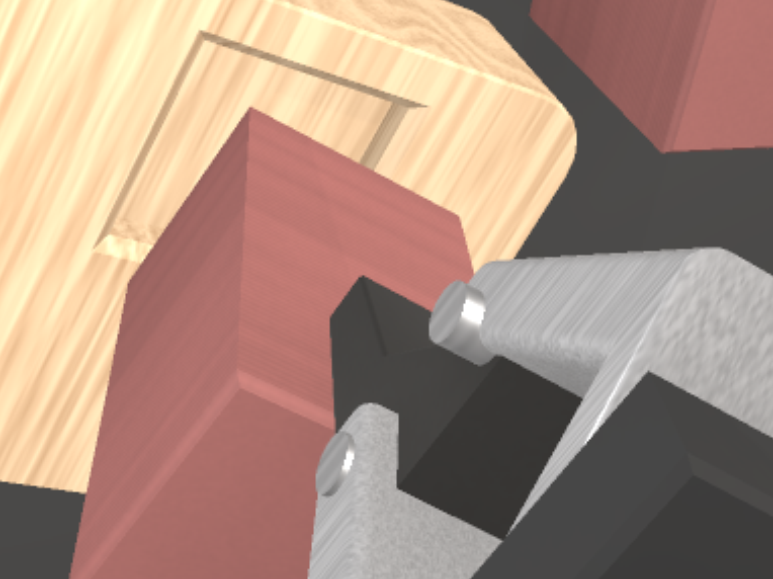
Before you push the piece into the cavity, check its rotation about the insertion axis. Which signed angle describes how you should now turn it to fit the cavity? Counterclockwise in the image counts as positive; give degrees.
+5°

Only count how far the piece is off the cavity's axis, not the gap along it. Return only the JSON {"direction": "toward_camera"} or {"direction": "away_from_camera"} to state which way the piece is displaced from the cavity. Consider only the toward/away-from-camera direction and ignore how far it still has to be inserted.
{"direction": "away_from_camera"}

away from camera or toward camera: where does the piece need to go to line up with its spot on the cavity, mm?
toward camera, 0.9 mm

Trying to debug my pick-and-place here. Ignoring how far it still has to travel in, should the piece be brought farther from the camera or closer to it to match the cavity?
Closer

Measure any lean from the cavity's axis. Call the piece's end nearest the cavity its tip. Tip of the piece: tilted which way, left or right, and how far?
12° to the right

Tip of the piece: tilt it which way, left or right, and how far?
12° to the left

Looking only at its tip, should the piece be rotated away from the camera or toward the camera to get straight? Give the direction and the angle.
Toward the camera, 5°
